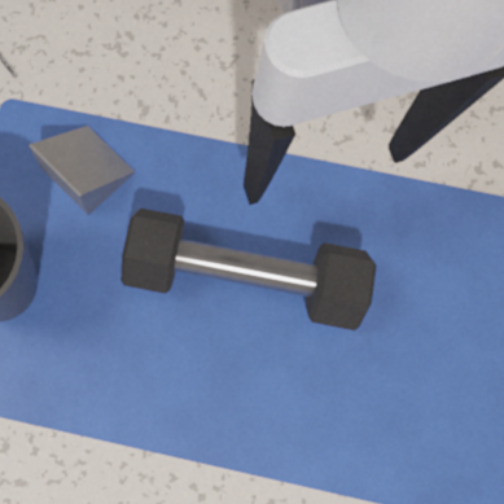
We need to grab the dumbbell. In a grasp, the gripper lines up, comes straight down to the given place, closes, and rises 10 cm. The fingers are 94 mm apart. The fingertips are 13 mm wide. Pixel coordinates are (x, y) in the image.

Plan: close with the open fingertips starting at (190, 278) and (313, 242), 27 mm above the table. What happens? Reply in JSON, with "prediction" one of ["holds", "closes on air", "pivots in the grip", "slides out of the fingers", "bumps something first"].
{"prediction": "bumps something first"}
